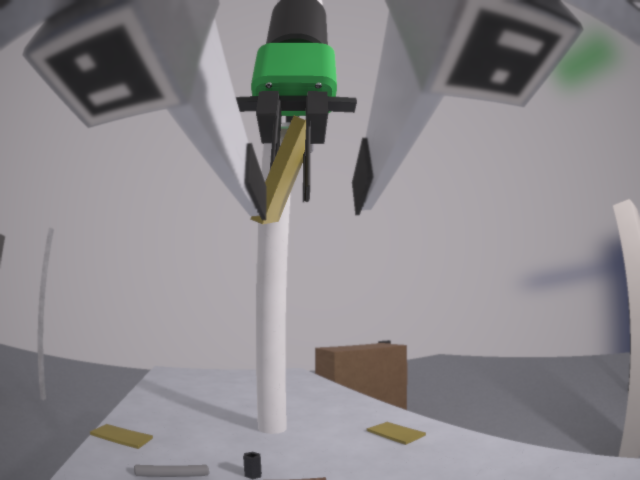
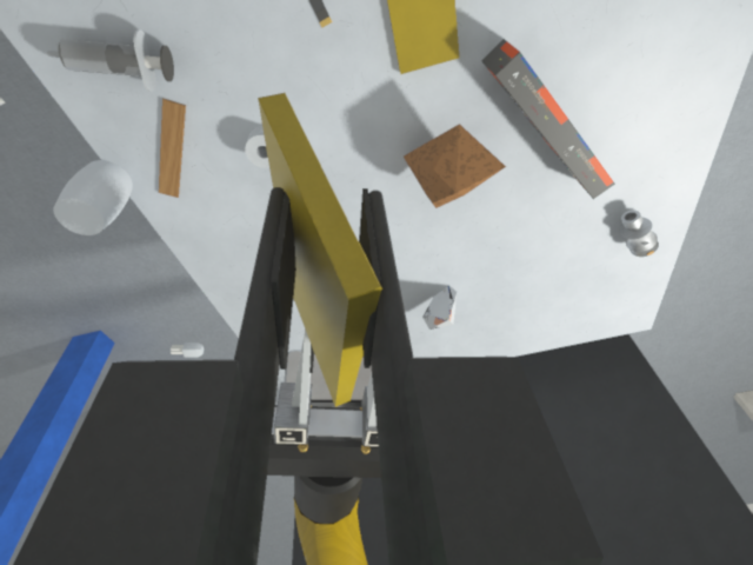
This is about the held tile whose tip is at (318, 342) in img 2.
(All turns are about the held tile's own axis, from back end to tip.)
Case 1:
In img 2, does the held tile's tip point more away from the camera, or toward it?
away
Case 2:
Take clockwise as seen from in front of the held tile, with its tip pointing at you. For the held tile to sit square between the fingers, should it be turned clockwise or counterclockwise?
counterclockwise
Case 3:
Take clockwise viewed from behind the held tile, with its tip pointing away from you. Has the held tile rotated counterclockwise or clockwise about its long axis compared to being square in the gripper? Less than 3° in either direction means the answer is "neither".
counterclockwise
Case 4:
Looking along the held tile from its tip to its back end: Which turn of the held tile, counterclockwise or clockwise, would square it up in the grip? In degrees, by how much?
21.4° counterclockwise
